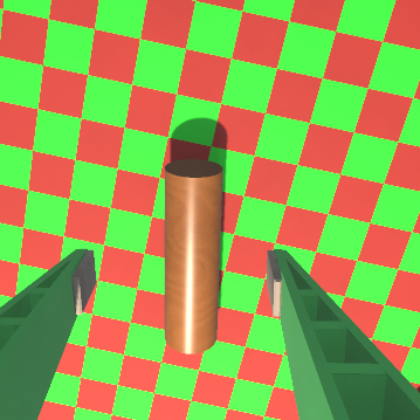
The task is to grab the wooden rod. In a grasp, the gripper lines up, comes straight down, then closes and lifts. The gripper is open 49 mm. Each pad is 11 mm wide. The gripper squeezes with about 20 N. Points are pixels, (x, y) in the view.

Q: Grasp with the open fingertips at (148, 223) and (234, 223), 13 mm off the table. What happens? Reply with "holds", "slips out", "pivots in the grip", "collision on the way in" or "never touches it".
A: holds
